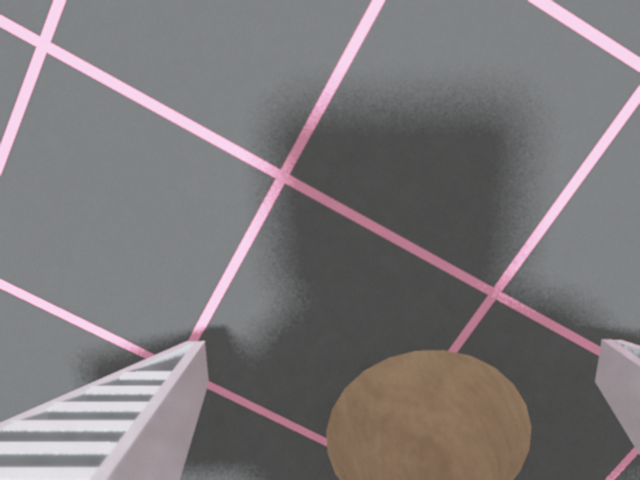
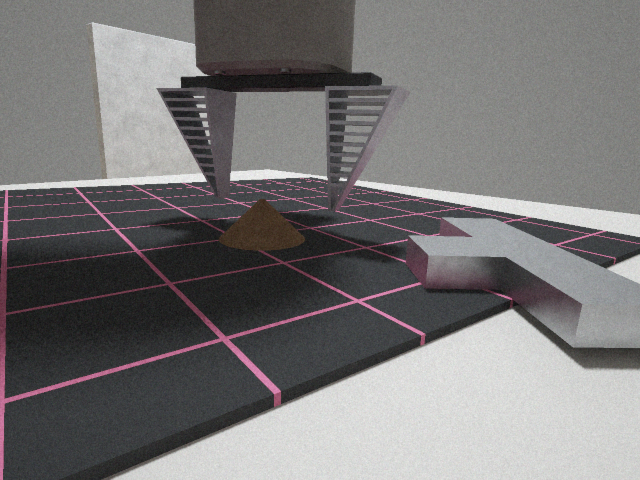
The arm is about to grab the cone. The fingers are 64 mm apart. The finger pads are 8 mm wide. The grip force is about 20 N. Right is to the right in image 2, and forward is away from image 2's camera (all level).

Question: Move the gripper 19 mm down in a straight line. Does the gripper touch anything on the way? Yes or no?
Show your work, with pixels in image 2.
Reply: Path of the gripper's tip: (274, 203) to (274, 238)
Height above the table: 12 mm to -7 mm
After 13 mm, a finger hits the table at (335, 233).
Answer: Yes
